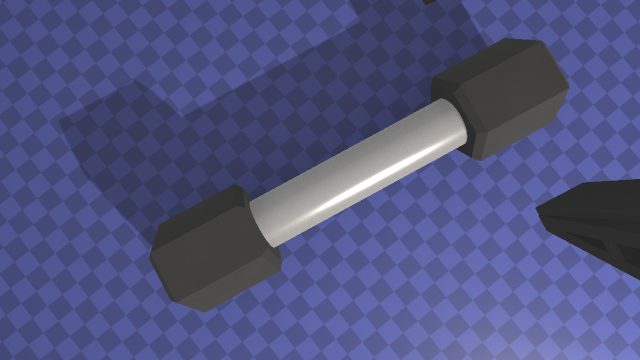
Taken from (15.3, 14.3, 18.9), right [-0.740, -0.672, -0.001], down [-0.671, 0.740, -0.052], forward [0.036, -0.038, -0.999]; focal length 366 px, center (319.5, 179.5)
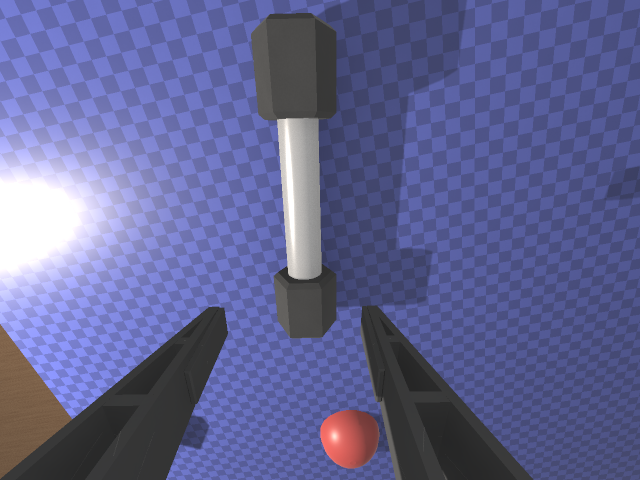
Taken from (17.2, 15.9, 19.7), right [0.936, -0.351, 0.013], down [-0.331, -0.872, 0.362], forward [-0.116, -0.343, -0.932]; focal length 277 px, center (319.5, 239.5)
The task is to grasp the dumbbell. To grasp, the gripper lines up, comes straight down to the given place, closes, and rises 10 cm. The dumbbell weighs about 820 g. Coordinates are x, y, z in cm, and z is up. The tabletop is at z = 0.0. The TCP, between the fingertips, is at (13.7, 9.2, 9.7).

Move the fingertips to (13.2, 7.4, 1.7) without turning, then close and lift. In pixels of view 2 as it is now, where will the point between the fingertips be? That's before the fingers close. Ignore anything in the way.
(305, 269)

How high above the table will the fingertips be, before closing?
1.7 cm

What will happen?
It swings in the fingers, since they grip too far from its center of mass.

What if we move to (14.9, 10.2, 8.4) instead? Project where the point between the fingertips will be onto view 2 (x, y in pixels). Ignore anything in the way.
(313, 275)

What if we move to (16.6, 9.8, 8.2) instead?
(350, 268)
